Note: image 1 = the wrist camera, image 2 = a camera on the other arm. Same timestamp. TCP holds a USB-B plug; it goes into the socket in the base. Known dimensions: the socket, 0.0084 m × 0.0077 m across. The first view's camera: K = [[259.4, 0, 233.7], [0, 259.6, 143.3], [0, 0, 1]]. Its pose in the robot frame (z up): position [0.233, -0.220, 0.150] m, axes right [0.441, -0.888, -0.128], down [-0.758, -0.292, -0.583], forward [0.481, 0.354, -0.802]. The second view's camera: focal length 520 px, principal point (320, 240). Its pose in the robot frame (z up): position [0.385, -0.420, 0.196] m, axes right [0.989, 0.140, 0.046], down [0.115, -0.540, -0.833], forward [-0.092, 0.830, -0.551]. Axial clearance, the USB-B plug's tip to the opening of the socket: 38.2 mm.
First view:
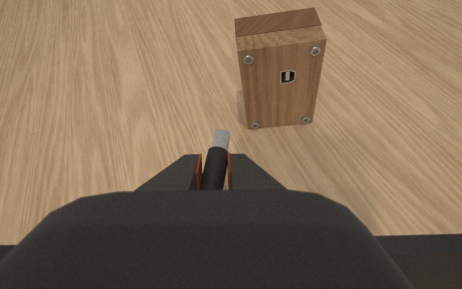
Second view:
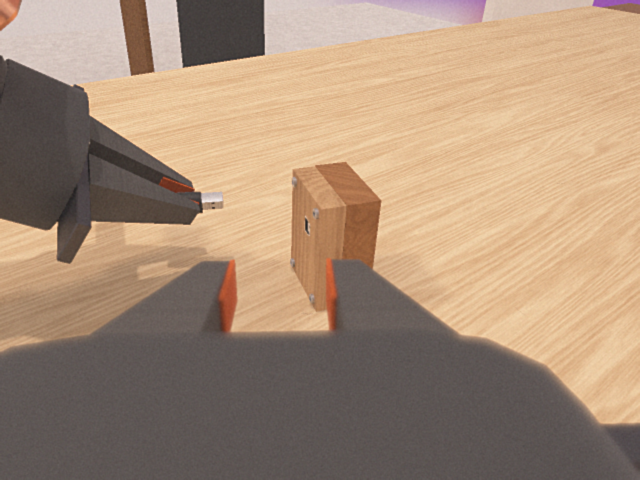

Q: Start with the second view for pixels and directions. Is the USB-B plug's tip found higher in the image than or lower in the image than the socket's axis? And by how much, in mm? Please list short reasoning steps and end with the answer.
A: Tip at (223, 200), socket at (307, 226)
Gap along the axis ≈ 38.2 mm
Pushed straight in, it lands at (286, 192)
Its miss has a component of 36.6 px toward the top of the picture
Scale that way ≈ 1.75 px/mm
Offset = 36.6 / 1.75 = 20.9 mm
Answer: higher, 20.9 mm

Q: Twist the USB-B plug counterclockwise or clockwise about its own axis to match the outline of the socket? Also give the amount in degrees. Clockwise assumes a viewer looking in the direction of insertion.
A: counterclockwise, 9 degrees

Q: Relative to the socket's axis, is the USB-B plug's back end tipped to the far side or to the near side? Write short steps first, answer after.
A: If it were straight, the USB-B plug would be seen about 82° from end-on
It's seen about 92° from end-on
Its back end leans 92 - 82 = 10° to the far side, so its tip points to the near side
Answer: far side

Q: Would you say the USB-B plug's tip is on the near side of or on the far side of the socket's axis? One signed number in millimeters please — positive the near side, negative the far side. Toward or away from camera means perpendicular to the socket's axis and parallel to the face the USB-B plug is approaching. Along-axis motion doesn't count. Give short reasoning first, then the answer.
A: The second view: tip at (223, 200), socket at (307, 226)
The first view: tip at (222, 133), socket at (287, 76)
Let g be the gap along the axis, d the offset away from the second view's camera, and s the offset downward in the second view
s ≈ -20.9 mm
In the second view it looks 45.9 mm out along the axis: 0.96 g + 0.29 d + 0.01 s = 45.9
In the first view it looks -38.0 mm across the axis (right is positive): -0.94 d + 0.33 s = -38.0
Solving: g = 38.0 mm, d = 33.1 mm
Answer: -33.1

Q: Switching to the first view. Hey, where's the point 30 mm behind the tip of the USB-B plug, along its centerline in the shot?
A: (211, 187)

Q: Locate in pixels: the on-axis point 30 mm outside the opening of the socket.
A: (296, 114)

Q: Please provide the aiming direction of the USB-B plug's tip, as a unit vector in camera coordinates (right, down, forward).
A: [0.14, -0.83, 0.54]

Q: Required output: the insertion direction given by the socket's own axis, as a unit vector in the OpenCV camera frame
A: [-0.03, -0.81, 0.59]

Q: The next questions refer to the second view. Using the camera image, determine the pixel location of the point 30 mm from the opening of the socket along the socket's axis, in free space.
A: (253, 235)

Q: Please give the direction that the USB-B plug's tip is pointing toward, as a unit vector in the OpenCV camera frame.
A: [0.99, -0.08, 0.15]

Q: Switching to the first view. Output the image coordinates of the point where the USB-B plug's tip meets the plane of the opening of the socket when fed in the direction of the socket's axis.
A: (222, 84)
